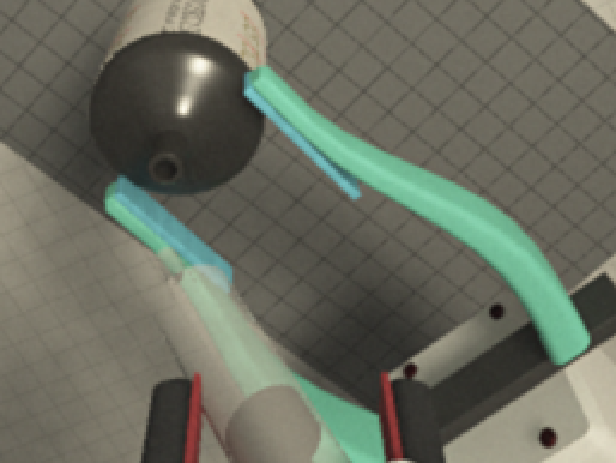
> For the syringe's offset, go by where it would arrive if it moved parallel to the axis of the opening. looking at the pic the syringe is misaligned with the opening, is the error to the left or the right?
to the right
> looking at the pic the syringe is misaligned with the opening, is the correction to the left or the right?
to the left
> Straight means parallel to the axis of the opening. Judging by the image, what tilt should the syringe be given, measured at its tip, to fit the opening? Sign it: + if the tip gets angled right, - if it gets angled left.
27°
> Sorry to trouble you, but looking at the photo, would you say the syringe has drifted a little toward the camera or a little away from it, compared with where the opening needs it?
away
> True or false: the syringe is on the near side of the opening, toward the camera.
False
